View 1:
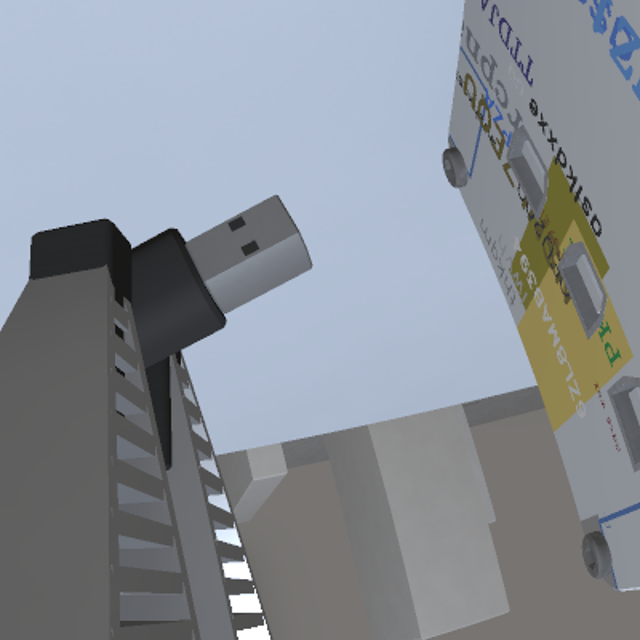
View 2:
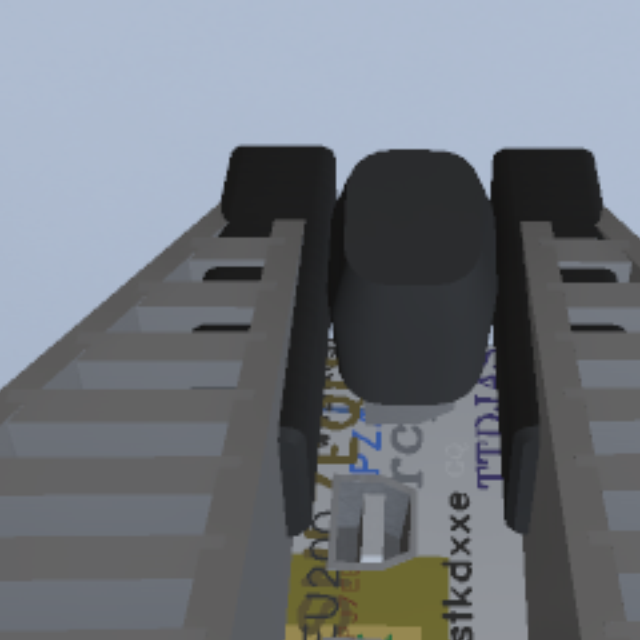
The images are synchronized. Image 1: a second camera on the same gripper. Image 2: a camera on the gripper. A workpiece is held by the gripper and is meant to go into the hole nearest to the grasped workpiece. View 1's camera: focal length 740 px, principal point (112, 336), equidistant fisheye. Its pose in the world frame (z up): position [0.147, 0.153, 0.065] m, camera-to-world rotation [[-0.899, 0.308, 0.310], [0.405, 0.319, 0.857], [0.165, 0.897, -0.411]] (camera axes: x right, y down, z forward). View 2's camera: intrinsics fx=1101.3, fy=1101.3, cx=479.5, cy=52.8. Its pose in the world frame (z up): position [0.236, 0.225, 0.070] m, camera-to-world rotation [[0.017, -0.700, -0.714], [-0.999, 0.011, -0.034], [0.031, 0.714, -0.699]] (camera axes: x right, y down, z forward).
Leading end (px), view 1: (293, 227)
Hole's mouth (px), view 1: (528, 168)
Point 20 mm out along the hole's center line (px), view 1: (377, 209)
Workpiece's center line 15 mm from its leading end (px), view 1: (179, 287)
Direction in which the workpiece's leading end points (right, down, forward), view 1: [0.87, -0.46, -0.20]
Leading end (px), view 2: (411, 377)
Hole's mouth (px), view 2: (374, 521)
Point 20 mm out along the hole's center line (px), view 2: (389, 434)
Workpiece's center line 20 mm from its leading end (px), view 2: (412, 287)
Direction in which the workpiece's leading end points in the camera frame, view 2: [-0.06, 0.56, 0.83]
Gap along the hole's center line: 30.2 mm
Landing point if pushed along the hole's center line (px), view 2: (383, 519)
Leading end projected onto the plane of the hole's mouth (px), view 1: (529, 162)
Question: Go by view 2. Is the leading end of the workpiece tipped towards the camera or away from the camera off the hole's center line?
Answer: Away
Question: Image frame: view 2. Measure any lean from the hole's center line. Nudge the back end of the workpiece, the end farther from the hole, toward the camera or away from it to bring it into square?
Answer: Away from it
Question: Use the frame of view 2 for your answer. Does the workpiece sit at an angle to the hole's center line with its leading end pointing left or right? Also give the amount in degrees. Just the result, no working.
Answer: 3 degrees right
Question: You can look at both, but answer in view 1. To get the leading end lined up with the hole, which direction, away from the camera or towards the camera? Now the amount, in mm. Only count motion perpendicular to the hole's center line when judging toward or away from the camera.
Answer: 0.7 mm away
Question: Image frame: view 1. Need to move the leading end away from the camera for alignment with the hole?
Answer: Yes
